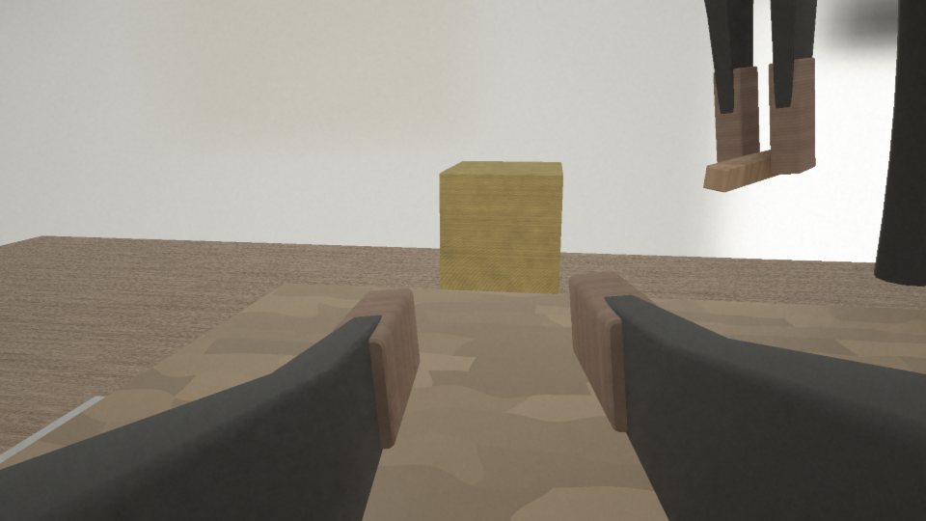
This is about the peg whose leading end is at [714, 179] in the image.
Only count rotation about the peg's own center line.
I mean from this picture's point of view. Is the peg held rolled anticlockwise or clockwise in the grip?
clockwise
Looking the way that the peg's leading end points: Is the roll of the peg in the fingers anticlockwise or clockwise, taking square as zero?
anticlockwise
